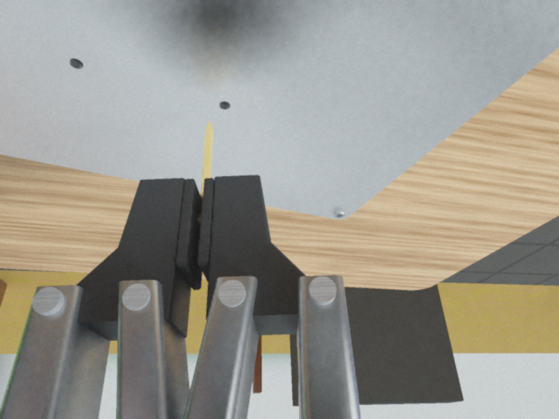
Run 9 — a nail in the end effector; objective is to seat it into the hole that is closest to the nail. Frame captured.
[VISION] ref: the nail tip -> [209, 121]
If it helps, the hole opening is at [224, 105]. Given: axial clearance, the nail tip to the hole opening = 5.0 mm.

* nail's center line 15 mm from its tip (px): [206, 173]
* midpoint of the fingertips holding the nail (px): [205, 195]
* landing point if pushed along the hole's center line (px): [210, 105]
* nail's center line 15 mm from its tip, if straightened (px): [206, 172]

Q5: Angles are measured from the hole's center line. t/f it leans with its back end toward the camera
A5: false

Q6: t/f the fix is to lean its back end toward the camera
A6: true

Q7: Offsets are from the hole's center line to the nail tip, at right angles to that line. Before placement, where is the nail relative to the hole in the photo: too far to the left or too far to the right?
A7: It's too far to the left.

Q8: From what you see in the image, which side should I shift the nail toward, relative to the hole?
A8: The right
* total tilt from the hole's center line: 2°
